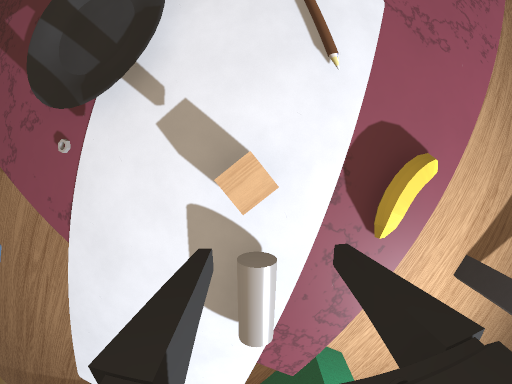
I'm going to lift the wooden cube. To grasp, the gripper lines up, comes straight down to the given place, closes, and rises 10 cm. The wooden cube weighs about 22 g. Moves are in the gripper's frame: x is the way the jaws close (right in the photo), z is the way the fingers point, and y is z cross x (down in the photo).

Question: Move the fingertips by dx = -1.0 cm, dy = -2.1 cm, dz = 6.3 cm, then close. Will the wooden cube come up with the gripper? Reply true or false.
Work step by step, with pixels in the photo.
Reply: Open fingertips: (210, 202) and (298, 201)
Their height above the table: 1.3 cm
Way in: clear.
The fingers overlap it by 2.0 cm from their tips.
They meet a corner or a slope.
That's too steep for friction to hold.
Answer: false

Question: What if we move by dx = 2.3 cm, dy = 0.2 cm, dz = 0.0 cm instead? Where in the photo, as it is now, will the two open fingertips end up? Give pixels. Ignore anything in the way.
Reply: (252, 262) and (367, 254)

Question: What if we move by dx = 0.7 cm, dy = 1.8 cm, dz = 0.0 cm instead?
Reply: (226, 285) and (341, 279)

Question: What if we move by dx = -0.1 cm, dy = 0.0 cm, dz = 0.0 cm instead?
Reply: (211, 258) and (332, 254)

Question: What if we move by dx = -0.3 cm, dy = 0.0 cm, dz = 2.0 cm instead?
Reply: (212, 246) and (319, 243)

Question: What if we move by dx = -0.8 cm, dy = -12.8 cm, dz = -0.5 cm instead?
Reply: (192, 35) and (320, 36)

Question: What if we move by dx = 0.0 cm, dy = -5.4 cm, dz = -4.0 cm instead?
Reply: (191, 168) and (371, 166)

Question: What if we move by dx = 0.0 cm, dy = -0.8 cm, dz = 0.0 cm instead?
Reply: (212, 246) and (334, 242)

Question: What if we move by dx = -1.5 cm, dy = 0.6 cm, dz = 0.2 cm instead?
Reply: (190, 266) and (308, 263)
